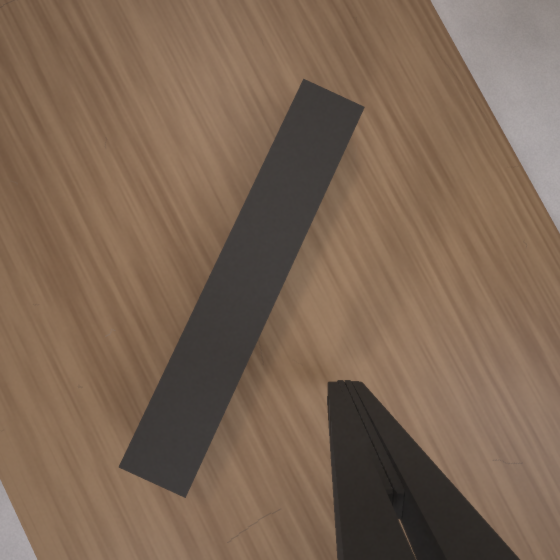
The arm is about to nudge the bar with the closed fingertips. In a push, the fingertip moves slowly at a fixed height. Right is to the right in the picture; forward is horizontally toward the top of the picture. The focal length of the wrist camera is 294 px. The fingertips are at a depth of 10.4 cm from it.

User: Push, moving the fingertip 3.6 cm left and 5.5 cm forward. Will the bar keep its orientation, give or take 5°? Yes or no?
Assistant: No

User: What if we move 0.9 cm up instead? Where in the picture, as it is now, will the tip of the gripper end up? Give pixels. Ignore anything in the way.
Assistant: (349, 397)
